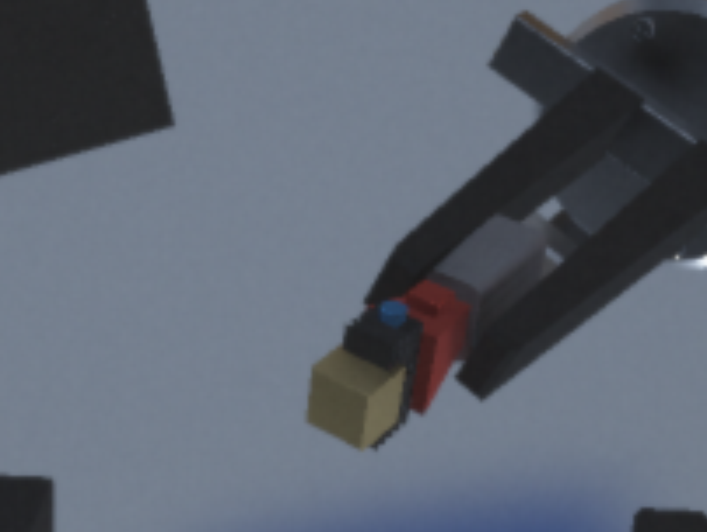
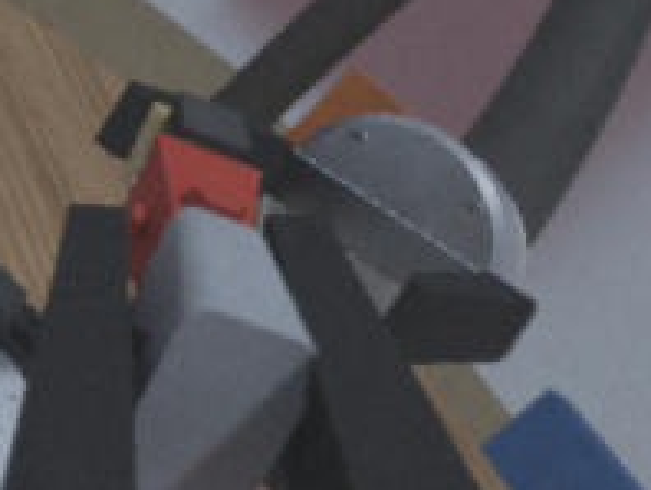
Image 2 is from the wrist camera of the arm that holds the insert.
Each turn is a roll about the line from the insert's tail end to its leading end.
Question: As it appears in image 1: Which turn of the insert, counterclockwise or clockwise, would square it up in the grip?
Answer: Clockwise

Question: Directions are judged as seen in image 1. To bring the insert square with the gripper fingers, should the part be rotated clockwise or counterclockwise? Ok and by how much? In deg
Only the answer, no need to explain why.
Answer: Clockwise, 19.5°
